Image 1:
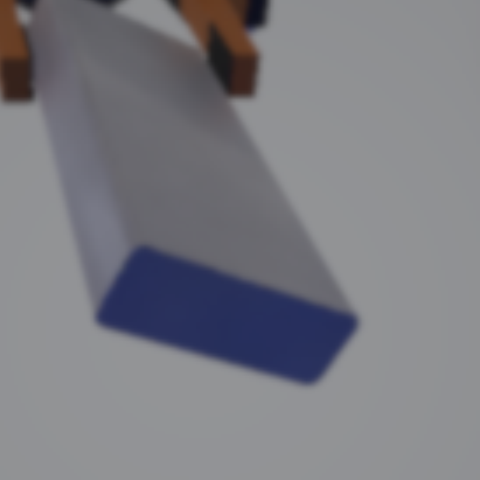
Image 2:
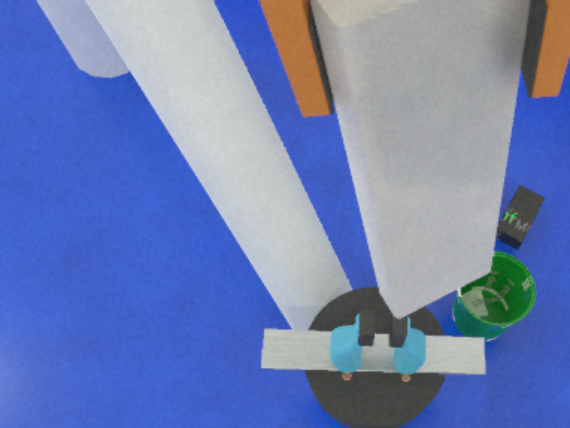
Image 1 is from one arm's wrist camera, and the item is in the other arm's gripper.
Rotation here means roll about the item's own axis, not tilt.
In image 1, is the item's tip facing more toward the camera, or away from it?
toward
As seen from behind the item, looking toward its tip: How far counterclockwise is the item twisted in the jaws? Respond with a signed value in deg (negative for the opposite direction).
24
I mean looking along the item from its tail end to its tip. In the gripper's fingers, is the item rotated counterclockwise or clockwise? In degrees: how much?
counterclockwise, 24 deg
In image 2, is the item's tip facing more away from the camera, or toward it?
away
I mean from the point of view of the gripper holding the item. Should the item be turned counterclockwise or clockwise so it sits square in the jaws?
clockwise
